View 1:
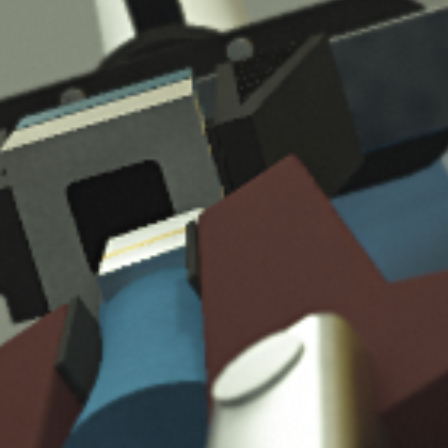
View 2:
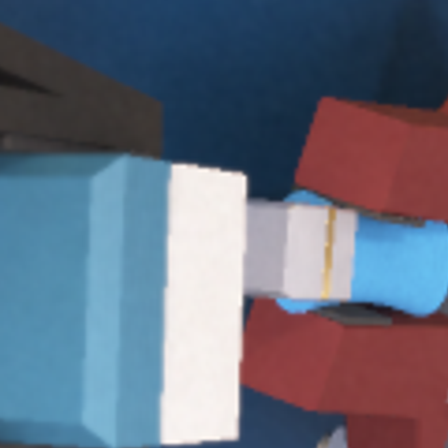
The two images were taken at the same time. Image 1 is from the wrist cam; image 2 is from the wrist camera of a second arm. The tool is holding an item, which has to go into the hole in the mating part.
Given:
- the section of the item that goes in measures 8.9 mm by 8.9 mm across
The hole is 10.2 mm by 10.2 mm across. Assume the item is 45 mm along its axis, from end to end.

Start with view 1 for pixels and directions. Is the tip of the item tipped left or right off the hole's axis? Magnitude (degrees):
1° right

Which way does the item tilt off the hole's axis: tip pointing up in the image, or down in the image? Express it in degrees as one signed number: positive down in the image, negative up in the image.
2

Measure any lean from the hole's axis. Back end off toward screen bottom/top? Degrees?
Toward screen top, 2°

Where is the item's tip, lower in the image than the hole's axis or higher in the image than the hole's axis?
Higher

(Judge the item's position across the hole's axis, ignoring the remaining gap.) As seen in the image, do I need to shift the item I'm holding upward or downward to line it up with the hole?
downward

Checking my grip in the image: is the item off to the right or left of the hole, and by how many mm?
Right, 5 mm

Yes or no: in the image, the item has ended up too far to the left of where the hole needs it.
No

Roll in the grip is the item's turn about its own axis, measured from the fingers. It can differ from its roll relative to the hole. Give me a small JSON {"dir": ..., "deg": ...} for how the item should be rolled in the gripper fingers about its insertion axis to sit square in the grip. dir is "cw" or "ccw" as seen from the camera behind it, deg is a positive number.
{"dir": "ccw", "deg": 14}

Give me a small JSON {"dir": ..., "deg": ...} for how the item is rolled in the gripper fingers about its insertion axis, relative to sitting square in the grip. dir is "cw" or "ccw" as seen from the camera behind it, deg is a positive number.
{"dir": "cw", "deg": 14}

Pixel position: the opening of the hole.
[124, 217]

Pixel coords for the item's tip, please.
[172, 268]

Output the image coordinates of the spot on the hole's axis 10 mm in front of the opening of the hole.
[120, 240]

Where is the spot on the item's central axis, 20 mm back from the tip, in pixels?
[167, 329]

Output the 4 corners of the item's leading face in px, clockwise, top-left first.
[116, 242], [199, 213], [228, 295], [146, 323]

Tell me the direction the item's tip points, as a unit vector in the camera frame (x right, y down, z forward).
[0.05, -0.09, 0.99]

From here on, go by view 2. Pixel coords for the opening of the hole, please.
[123, 302]

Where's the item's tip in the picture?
[248, 247]

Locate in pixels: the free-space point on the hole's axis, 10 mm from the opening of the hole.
[174, 303]

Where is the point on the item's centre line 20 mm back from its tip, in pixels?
[332, 254]

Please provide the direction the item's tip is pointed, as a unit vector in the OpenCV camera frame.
[-0.49, -0.04, -0.87]

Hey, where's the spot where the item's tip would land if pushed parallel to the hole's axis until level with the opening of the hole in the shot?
[124, 235]

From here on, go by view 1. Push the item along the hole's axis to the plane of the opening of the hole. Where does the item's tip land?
[174, 204]
